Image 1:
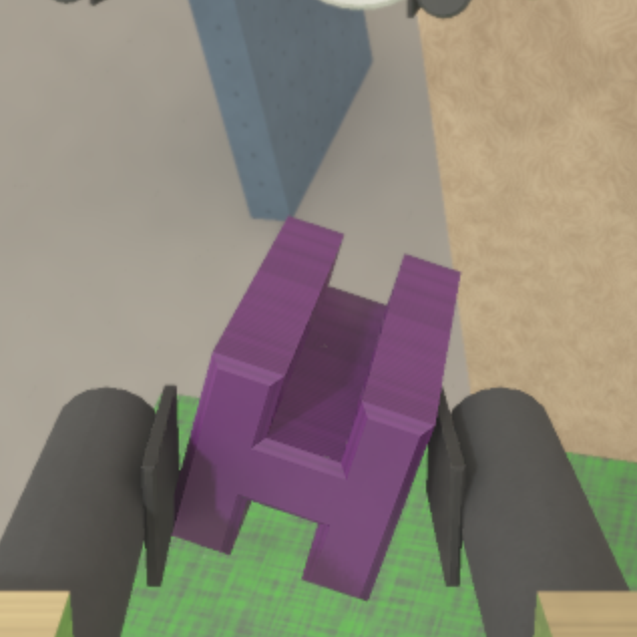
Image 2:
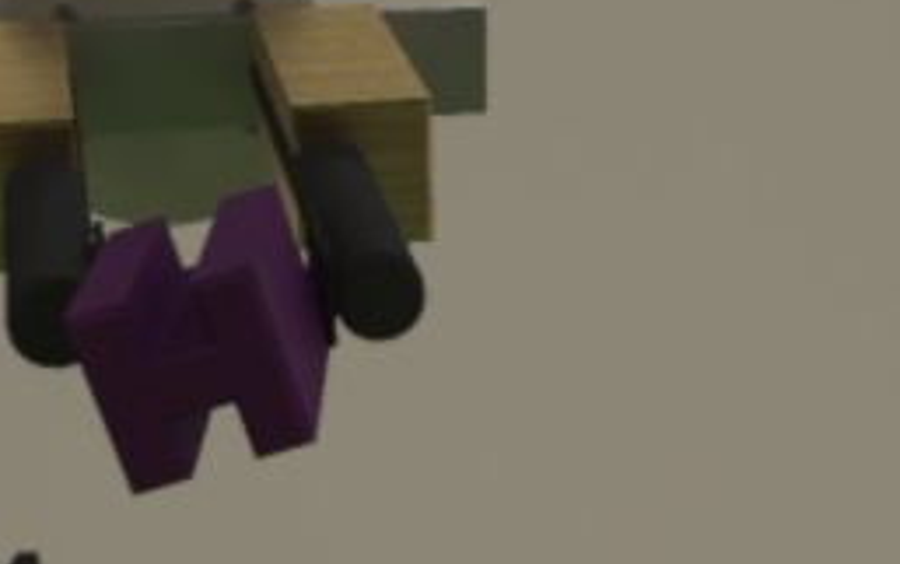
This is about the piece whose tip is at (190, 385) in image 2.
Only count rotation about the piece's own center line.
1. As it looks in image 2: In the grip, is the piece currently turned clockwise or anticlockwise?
anticlockwise

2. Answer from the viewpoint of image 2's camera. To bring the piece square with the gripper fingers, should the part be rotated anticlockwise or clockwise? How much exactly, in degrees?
15° clockwise
